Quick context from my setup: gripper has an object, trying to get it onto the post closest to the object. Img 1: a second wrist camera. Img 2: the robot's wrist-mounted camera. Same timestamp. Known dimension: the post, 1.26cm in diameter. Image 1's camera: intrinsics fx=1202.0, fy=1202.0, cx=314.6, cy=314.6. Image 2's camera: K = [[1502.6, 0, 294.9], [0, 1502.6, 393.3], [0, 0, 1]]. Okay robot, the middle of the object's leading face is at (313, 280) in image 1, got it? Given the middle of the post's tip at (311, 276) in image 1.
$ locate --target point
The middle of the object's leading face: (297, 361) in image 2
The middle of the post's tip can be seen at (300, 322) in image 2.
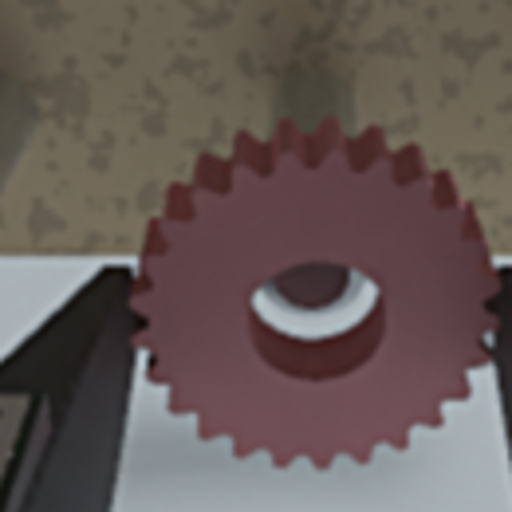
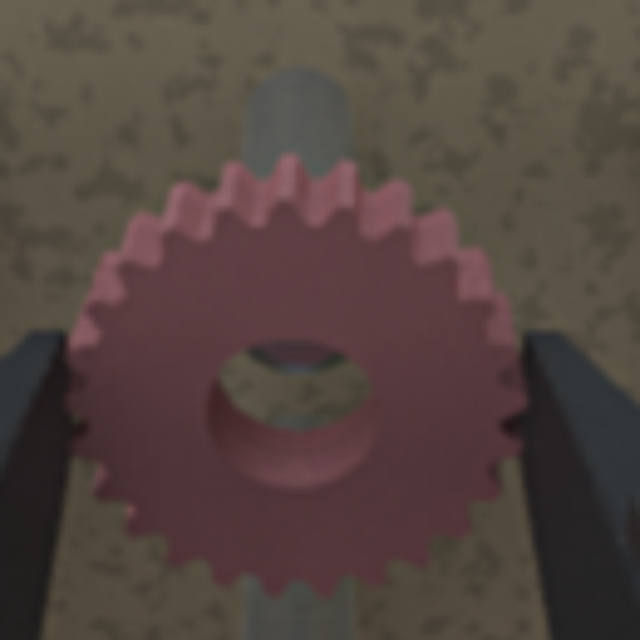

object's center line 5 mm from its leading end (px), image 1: (315, 304)
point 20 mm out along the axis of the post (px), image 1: (310, 378)
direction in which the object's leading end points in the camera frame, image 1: [-0.04, -0.51, 0.86]
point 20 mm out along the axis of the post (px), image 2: (300, 448)
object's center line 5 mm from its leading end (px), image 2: (294, 391)
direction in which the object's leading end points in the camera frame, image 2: [0.04, -0.51, 0.86]
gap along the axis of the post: 3.8 mm
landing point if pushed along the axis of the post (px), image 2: (297, 339)
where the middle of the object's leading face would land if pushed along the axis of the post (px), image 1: (313, 263)
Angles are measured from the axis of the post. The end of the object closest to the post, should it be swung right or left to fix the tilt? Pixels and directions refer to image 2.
It should be swung left.
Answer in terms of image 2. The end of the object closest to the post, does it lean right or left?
It leans right.
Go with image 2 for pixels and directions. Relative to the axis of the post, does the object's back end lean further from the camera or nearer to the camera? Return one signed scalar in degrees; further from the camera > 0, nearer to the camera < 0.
0
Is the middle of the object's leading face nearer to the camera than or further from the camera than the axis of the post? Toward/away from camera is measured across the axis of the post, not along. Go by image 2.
further
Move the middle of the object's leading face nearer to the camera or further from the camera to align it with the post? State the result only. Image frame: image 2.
nearer
